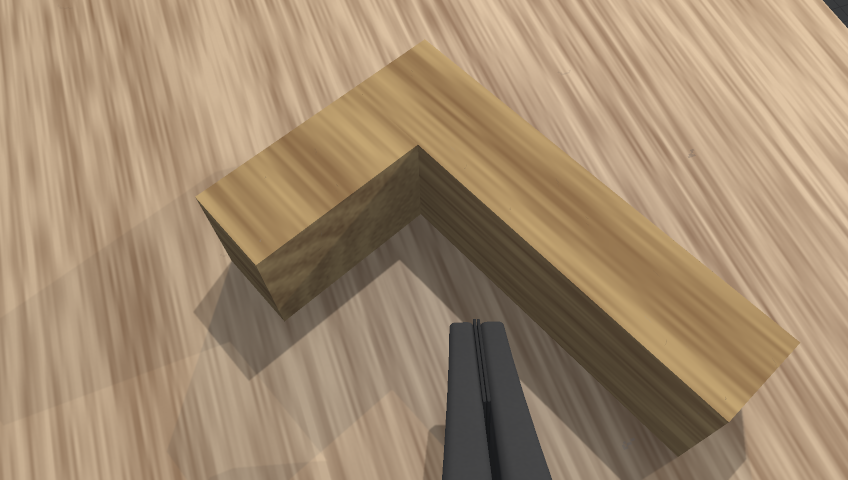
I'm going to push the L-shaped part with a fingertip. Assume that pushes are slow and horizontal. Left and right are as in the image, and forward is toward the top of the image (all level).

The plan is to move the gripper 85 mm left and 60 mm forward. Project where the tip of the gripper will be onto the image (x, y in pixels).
(148, 137)

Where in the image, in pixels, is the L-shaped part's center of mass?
(476, 227)

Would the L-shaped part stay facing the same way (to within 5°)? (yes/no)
no

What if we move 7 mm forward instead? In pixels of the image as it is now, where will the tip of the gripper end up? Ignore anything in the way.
(474, 322)
